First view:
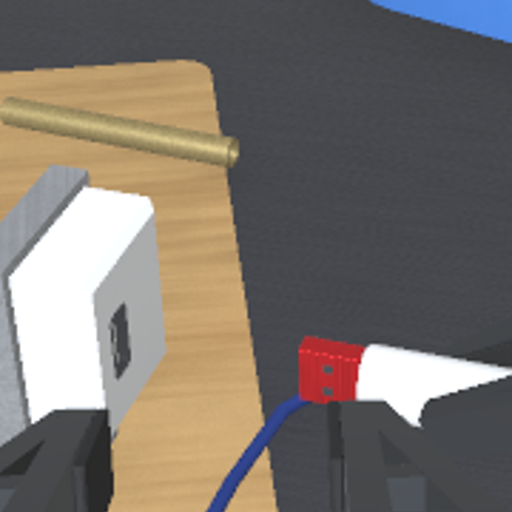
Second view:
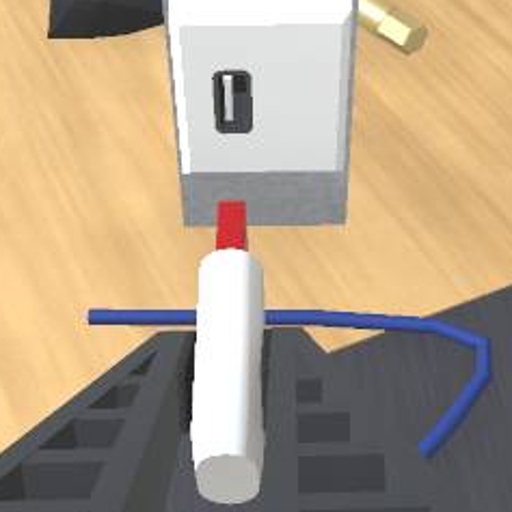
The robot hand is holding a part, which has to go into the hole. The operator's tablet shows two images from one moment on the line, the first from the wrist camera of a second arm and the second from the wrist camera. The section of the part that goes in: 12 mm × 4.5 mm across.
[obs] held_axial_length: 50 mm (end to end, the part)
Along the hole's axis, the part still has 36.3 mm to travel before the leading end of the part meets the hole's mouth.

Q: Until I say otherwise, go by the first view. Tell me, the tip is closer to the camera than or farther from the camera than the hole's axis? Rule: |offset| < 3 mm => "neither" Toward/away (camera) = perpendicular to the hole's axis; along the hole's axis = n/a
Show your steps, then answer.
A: The first view: tip at (302, 367), hole at (120, 341)
The second view: tip at (233, 227), hole at (233, 102)
Let g be the gap along the axis, d the offset away from the first view's camera, and s the offset downward in the first view
s ≈ -1.5 mm
In the first view it looks 33.8 mm out along the axis: 0.93 g + 0.36 d = 33.8
In the second view it looks 0.7 mm across the axis (right is positive): 0.81 d - 0.59 s = 0.7
Solving: g = 36.4 mm, d = -0.2 mm
Final answer: neither
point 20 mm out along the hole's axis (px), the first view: (218, 360)
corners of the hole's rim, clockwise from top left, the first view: (123, 307), (128, 359), (117, 375), (112, 322)
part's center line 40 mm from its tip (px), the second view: (228, 421)
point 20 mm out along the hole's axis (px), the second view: (231, 170)
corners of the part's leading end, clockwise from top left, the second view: (217, 200), (245, 199), (249, 252), (222, 252)
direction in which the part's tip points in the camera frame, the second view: [0.00, -0.72, 0.69]
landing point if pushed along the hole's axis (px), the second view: (236, 97)
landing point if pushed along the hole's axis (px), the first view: (121, 333)
